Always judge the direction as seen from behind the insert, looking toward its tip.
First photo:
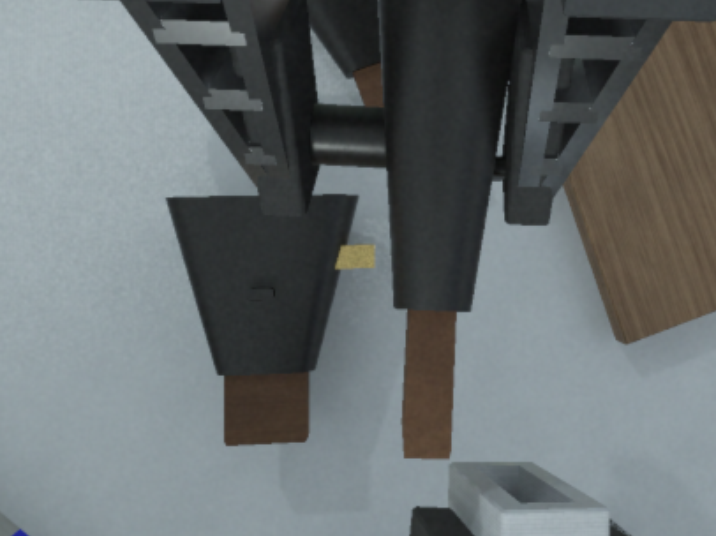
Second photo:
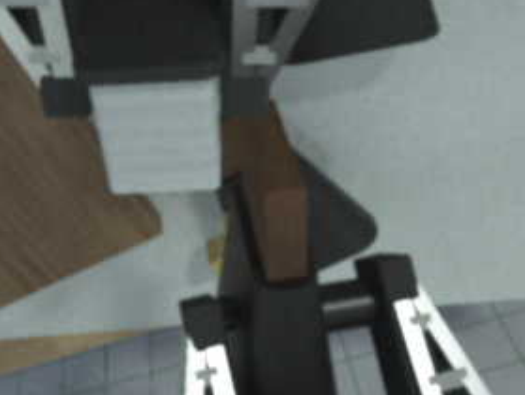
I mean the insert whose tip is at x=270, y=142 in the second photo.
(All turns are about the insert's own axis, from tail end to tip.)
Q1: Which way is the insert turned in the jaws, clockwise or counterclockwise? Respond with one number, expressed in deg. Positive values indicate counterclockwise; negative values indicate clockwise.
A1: +5
